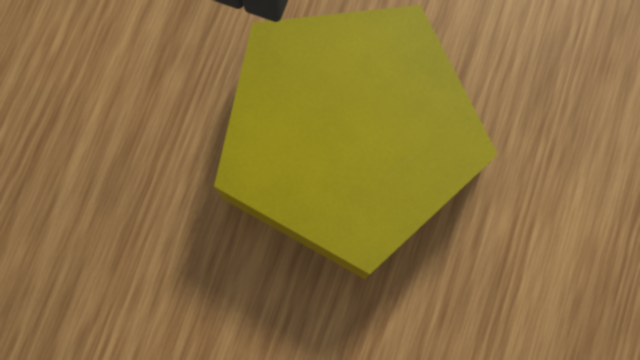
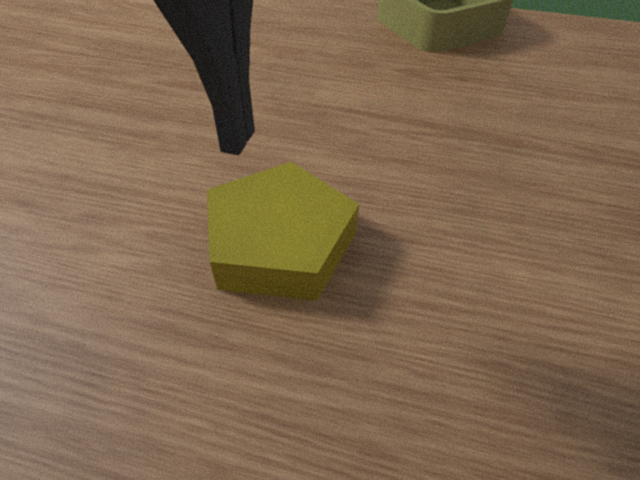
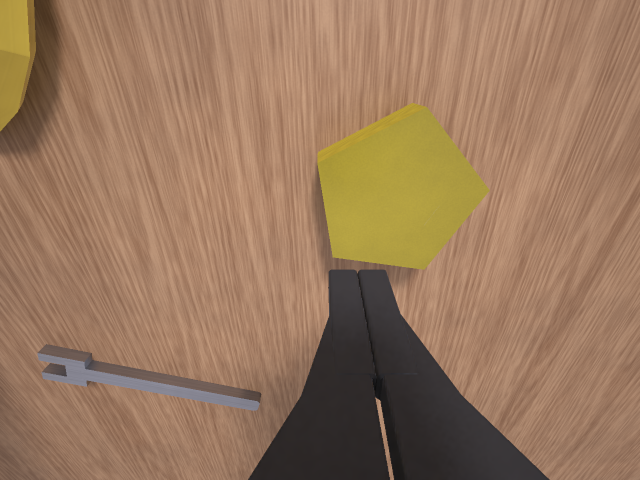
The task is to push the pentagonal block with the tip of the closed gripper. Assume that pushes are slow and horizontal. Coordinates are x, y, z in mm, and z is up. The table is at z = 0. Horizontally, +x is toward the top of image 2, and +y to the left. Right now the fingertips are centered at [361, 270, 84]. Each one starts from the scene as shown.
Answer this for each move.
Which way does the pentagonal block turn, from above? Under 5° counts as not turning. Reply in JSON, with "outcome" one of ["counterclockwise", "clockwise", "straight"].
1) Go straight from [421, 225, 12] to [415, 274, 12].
{"outcome": "counterclockwise"}
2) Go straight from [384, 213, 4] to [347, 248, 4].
{"outcome": "clockwise"}
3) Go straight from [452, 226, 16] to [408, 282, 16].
{"outcome": "counterclockwise"}
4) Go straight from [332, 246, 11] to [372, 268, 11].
{"outcome": "clockwise"}
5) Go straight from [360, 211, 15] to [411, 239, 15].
{"outcome": "counterclockwise"}
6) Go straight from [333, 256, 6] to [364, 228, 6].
{"outcome": "counterclockwise"}
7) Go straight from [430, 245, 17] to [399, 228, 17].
{"outcome": "clockwise"}
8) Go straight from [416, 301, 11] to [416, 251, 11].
{"outcome": "clockwise"}
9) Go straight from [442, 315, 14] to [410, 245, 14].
{"outcome": "clockwise"}
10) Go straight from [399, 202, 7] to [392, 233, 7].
{"outcome": "straight"}
